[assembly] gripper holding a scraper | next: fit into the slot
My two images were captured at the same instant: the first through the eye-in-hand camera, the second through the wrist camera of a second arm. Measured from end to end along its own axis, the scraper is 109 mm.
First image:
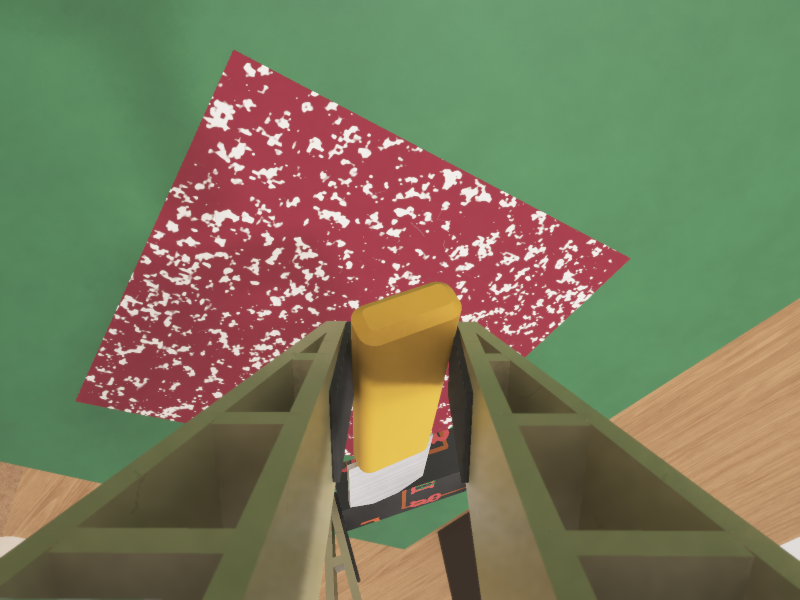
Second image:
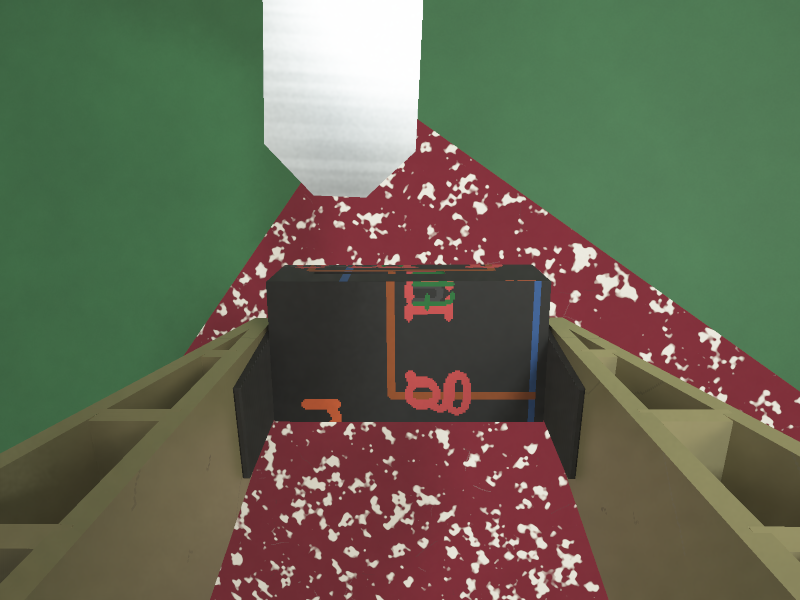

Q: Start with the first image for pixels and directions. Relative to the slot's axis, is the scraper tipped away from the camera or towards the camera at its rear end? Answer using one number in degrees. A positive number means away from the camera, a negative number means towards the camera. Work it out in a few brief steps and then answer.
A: Leading end at (385, 497)
50 mm back along its center line: (392, 437)
If it were straight, that would be at (382, 439)
The difference has a component of 2.1 px away from the camera
At about 3.71 px/mm, that's 2.1 / 3.71 = 0.6 mm
Its rear end leans asin(0.6 / 50) = 1° that way, so its leading end points towards the camera
So: 1

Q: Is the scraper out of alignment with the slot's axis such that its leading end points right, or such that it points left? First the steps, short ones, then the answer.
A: Leading end at (385, 497)
50 mm back along its center line: (392, 437)
If it were straight, that would be at (382, 439)
The difference has a component of 9.6 px right
At about 3.89 px/mm, that's 9.6 / 3.89 = 2.5 mm
Its rear end leans asin(2.5 / 50) = 3° that way, so its leading end points left
So: Left

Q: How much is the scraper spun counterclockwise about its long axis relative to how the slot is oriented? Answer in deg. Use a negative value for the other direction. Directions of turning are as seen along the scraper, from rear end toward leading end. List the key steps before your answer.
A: Across its leading end, its midline runs from (373, 502) to (397, 491)
Matched to the slot, that would run from (372, 501) to (398, 493)
So it's rolled about 6° counterclockwise
So: 6

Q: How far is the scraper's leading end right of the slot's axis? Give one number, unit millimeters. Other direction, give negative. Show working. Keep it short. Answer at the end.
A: Leading end at (385, 497), slot at (390, 471)
Gap along the axis ≈ 15.8 mm
Pushed straight in, it lands at (386, 510)
Its miss has a component of 6.0 px left
Scale that way ≈ 2.81 px/mm
Offset = 6.0 / 2.81 = 2.1 mm
So: -2.1

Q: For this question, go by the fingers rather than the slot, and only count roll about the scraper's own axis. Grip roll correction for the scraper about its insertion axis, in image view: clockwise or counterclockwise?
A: clockwise

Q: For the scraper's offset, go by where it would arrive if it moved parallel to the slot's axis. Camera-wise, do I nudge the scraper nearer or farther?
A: farther

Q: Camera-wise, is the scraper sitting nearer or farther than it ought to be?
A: nearer
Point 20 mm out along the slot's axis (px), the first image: (390, 451)
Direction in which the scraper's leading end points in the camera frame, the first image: [-0.06, 0.58, 0.81]
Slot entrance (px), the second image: (379, 272)
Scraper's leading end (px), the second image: (339, 196)
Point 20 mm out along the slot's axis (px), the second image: (377, 168)
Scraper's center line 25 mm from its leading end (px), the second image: (343, 37)
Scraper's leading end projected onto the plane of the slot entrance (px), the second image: (342, 286)
